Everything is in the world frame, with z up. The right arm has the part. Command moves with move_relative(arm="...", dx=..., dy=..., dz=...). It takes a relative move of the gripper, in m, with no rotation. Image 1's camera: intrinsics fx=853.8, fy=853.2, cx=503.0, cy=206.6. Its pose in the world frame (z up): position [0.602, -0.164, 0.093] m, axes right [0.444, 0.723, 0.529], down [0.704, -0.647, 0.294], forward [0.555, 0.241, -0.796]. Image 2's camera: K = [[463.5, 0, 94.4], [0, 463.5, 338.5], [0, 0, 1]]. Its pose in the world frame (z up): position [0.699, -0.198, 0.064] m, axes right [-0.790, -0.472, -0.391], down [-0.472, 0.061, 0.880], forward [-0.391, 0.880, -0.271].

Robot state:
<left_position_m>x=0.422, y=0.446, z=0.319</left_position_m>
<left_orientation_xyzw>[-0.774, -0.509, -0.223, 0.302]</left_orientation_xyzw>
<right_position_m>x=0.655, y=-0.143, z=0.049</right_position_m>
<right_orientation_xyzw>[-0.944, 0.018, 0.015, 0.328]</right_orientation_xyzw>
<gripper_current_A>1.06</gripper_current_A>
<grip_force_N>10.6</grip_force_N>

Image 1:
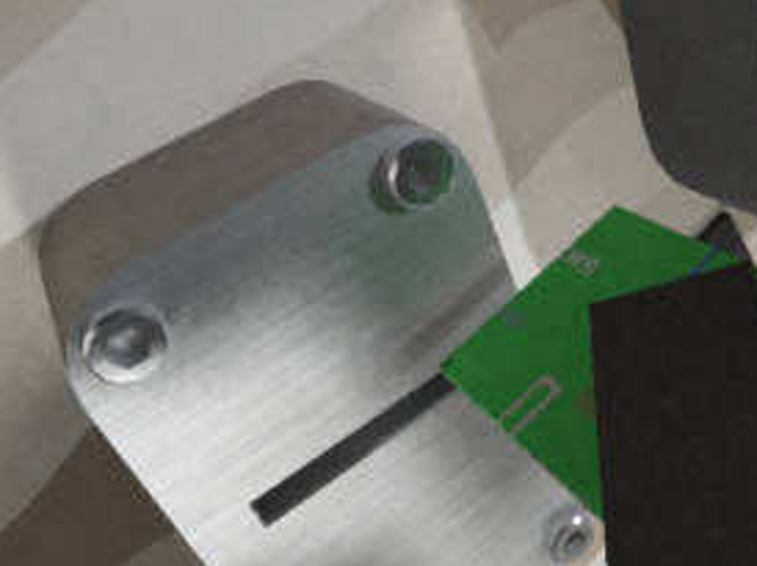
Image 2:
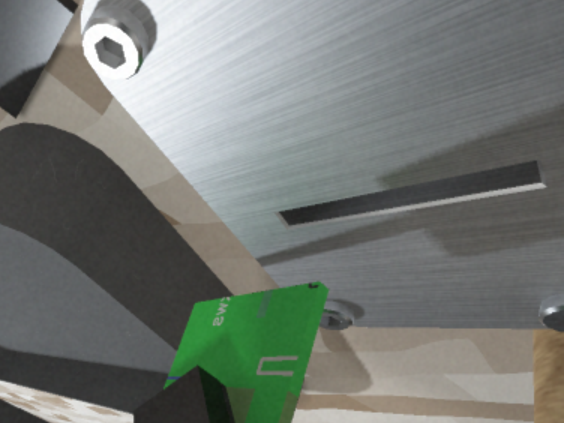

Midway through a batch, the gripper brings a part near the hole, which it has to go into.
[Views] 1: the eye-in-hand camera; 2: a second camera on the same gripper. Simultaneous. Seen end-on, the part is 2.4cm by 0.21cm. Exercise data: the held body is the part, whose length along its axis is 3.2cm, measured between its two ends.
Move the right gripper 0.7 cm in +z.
move_relative(arm="right", dx=0.000, dy=0.000, dz=0.007)
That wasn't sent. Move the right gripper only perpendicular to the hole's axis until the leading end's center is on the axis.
move_relative(arm="right", dx=0.005, dy=-0.021, dz=0.000)
